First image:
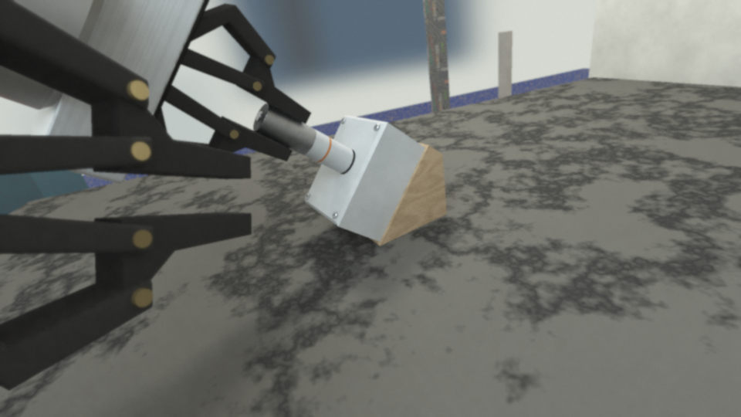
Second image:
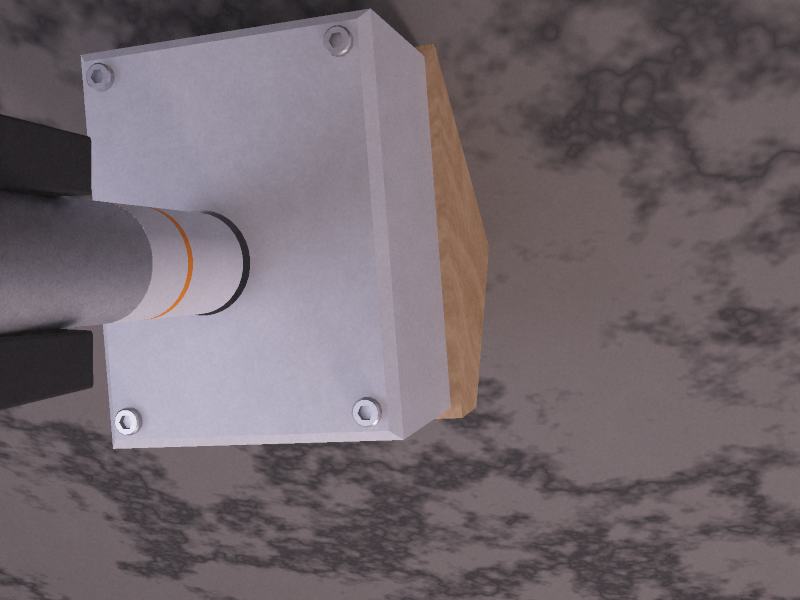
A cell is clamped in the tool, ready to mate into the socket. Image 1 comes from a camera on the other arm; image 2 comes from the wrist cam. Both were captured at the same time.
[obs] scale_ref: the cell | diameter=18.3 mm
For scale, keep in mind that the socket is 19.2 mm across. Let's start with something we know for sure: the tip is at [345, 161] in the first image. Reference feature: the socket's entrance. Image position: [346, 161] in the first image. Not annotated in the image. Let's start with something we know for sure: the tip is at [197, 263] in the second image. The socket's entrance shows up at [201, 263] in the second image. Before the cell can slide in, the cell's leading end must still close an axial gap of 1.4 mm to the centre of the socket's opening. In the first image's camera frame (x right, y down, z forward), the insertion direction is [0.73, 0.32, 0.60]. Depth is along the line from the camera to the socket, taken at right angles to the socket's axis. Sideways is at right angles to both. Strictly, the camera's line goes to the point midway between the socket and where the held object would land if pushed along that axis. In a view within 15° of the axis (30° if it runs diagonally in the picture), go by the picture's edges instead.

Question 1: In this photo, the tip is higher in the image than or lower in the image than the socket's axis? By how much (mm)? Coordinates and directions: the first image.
0.1 mm higher
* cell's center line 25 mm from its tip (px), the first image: [315, 145]
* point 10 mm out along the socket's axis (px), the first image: [335, 156]
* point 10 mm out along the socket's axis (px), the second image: [174, 262]
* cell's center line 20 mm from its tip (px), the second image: [138, 263]
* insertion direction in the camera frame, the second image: [0.26, -0.04, 0.96]
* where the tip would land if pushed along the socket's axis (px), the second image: [201, 263]
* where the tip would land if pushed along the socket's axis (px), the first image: [346, 161]
